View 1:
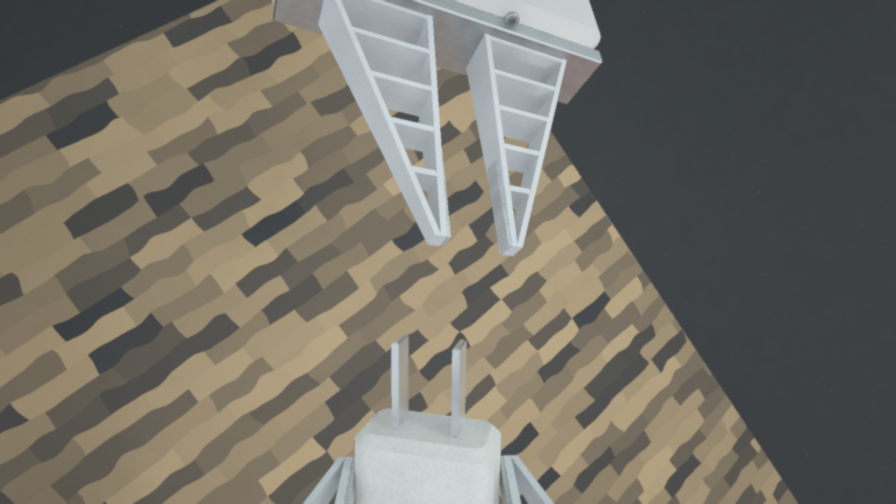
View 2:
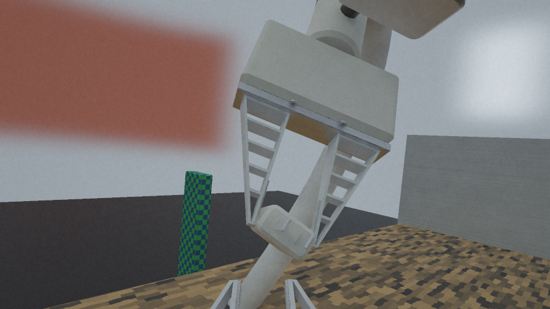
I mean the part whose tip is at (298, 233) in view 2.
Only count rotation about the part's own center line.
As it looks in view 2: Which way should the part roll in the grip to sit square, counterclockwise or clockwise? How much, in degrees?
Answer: counterclockwise, 16 deg
